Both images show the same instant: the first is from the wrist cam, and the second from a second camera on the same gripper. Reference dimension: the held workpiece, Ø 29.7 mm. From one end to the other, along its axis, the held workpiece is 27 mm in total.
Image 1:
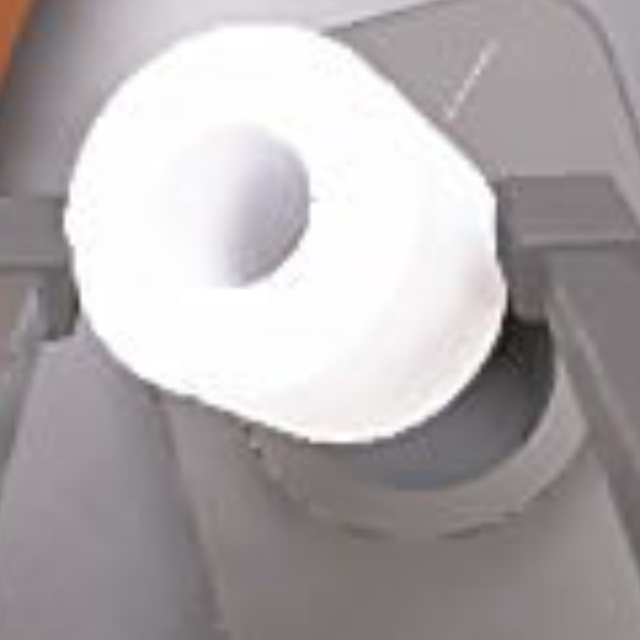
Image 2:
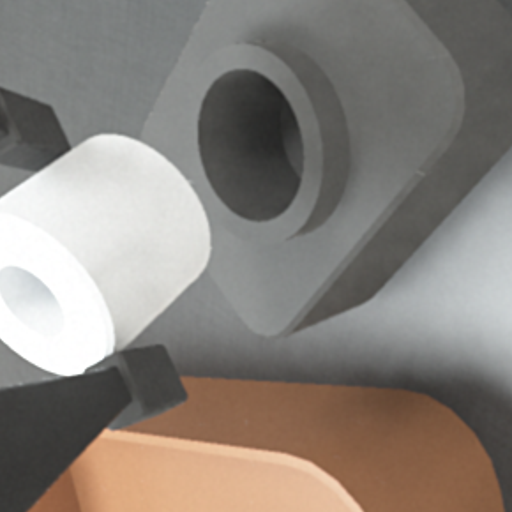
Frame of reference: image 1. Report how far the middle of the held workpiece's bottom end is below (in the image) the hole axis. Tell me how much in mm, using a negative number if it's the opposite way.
0
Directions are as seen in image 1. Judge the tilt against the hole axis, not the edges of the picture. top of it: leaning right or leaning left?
left
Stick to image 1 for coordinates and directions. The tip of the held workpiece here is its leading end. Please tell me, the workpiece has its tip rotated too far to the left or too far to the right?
Too far to the right.
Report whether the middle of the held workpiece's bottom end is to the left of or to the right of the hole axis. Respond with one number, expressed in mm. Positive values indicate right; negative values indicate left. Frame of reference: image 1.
-8
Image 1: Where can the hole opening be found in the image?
x=416, y=351
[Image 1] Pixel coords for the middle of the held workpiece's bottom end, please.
x=349, y=278
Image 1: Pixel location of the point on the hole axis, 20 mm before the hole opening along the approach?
x=428, y=307
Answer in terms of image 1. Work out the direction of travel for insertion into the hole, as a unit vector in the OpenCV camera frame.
[0.02, 0.20, 0.98]
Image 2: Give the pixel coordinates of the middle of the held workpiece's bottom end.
x=137, y=213
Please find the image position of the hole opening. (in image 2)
x=247, y=146
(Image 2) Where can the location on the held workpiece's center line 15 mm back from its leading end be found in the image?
x=81, y=259
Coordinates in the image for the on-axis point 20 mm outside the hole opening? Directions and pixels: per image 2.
x=167, y=163
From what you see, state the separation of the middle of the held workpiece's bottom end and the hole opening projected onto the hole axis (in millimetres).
30
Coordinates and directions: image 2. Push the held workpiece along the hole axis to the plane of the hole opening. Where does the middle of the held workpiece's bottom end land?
x=263, y=182
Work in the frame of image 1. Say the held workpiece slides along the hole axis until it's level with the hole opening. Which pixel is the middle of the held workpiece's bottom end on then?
x=343, y=349
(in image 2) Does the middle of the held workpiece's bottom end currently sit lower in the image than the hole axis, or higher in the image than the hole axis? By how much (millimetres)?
7 mm lower
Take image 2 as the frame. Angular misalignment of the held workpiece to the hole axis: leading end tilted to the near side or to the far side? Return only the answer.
Far side
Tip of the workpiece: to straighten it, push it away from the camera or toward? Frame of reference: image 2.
Toward
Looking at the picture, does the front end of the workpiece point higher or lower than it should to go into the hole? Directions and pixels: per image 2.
higher
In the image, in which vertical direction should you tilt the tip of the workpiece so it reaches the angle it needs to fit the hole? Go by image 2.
Down
